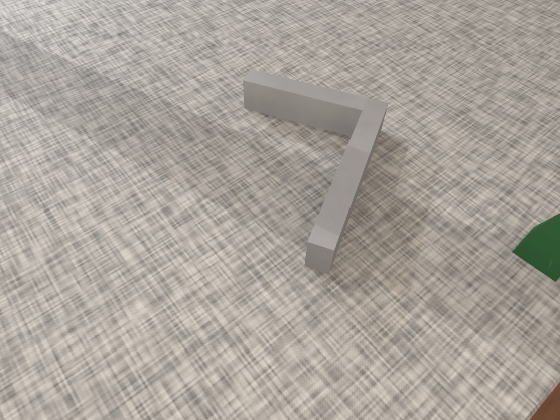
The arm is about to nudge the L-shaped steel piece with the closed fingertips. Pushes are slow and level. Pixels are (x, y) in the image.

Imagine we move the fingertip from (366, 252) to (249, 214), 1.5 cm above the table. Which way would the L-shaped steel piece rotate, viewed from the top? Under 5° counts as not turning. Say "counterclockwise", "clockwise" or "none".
clockwise
